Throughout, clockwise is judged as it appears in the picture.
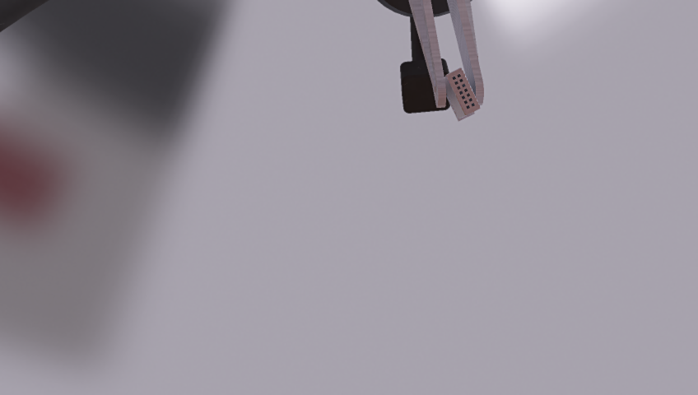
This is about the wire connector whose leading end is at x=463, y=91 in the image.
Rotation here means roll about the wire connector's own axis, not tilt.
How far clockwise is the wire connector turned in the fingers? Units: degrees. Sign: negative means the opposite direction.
-23
